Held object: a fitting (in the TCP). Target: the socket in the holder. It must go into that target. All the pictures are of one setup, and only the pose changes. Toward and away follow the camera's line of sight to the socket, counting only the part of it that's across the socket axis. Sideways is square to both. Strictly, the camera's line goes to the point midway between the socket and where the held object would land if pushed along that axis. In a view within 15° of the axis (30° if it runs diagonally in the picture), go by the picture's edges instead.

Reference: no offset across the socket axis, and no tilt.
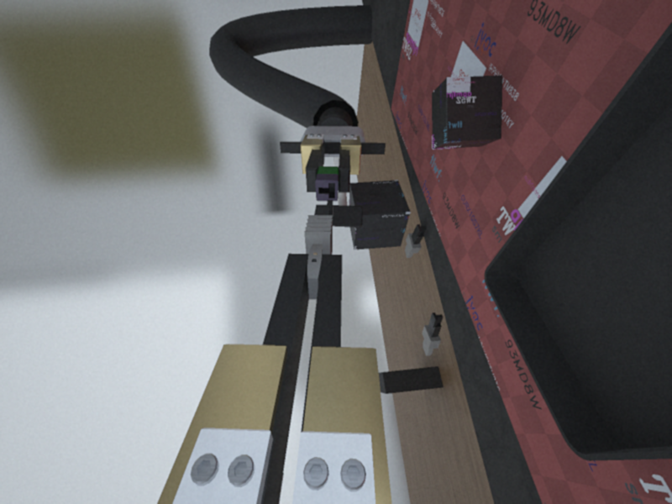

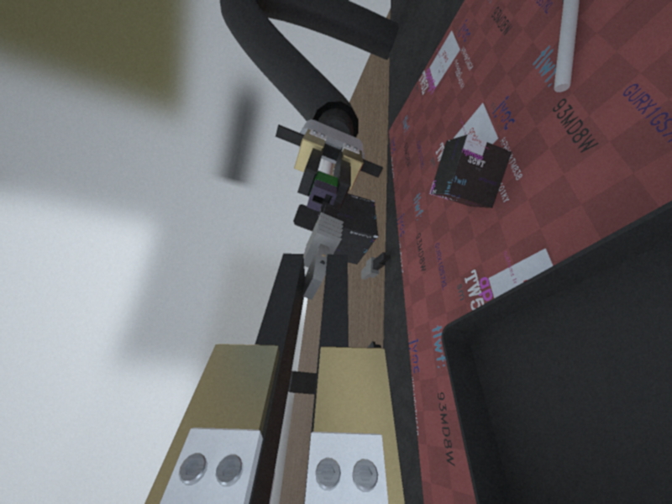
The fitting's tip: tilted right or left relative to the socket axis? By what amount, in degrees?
2 degrees right
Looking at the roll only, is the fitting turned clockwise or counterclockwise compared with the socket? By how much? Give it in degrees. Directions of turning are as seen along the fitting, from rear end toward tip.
3 degrees clockwise
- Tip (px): (329, 206)
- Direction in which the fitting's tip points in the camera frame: [0.08, -0.59, 0.80]

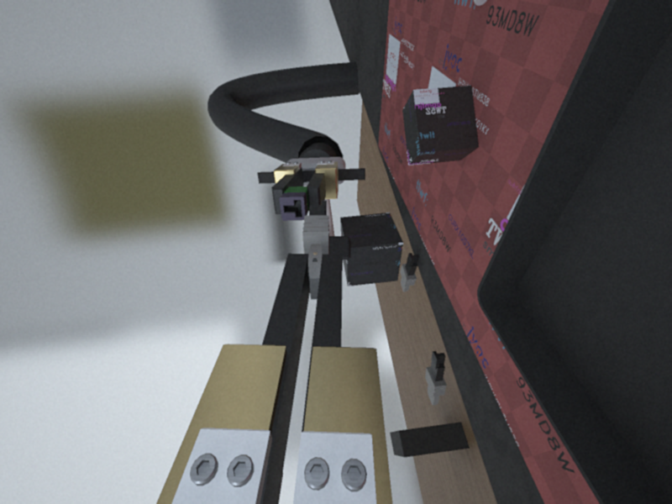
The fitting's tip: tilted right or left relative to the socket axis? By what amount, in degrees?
8 degrees left
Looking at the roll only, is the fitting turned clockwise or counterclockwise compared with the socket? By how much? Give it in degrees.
3 degrees clockwise
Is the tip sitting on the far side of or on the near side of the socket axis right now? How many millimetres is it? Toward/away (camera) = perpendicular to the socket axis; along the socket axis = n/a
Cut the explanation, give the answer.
10.2 mm to the near side
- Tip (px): (318, 207)
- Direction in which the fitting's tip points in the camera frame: [-0.03, -0.58, 0.81]
